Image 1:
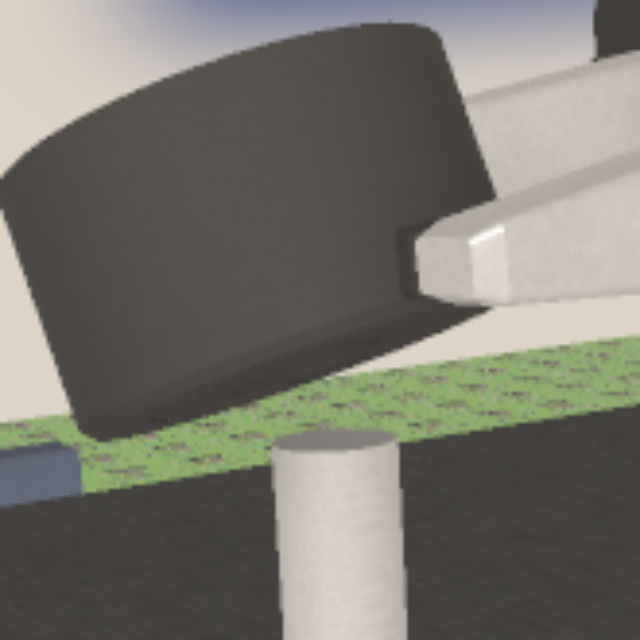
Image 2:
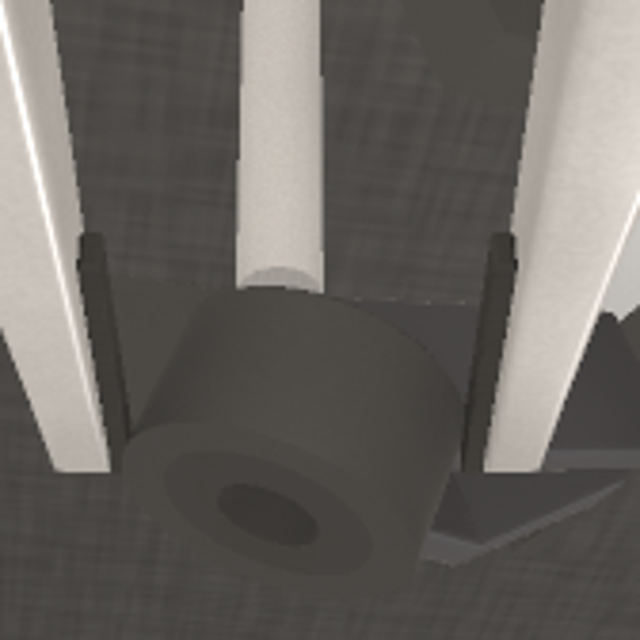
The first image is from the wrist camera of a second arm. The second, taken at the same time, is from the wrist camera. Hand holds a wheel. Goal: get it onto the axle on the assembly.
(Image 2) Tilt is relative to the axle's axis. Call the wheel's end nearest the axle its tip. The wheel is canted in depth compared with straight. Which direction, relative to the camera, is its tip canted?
Toward the camera
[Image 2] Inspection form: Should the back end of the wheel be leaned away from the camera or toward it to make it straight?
The back end should be leaned 6° toward the camera.
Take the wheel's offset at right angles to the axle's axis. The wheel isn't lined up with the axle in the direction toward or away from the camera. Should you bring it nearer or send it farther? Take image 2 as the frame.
Nearer
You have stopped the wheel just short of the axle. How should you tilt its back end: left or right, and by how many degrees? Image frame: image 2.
Right, 20°
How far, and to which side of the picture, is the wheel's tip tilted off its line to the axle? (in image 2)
20° to the right
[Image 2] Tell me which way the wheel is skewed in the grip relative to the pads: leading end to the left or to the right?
Right
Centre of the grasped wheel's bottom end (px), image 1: (306,367)
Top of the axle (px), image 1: (334,439)
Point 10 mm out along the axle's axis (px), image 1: (327,304)
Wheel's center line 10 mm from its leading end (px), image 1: (258,230)
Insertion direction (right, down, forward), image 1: [0.06, 0.98, 0.21]
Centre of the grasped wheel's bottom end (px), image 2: (324,378)
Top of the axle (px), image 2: (279,296)
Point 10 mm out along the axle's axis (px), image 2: (278,370)
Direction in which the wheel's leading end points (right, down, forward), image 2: [0.34, -0.83, 0.45]
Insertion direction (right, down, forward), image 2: [0.00, -0.83, 0.56]
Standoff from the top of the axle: 6.5 mm
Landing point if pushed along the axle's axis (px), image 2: (323,331)
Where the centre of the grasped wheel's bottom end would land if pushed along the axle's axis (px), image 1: (312,460)
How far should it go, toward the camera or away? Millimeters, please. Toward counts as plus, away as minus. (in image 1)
-7.3 mm
